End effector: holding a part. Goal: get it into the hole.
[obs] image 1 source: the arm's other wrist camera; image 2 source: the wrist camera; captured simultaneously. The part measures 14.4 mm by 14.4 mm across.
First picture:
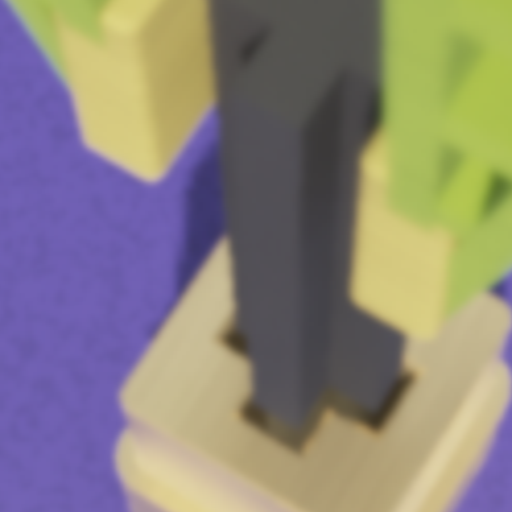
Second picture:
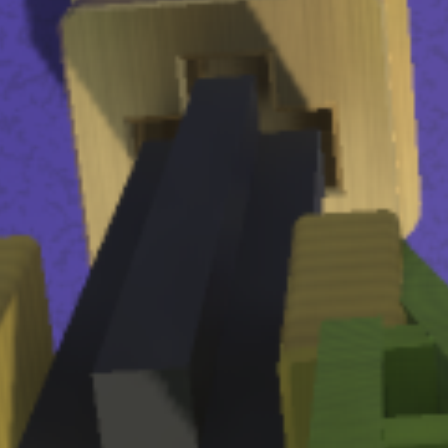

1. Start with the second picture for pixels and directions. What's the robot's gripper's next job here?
It's lined up and straight, so push it straight in.
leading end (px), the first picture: (318, 348)
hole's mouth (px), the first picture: (318, 354)
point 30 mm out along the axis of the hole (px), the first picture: (323, 232)
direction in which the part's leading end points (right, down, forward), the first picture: [0.01, 0.38, 0.92]
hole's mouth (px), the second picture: (234, 157)
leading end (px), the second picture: (234, 163)
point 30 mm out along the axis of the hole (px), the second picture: (207, 270)
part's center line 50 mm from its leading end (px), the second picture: (181, 394)
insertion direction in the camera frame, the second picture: [0.00, -0.34, 0.94]
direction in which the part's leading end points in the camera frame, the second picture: [-0.01, -0.35, 0.94]
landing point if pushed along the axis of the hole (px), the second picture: (235, 157)
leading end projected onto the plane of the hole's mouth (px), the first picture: (318, 354)
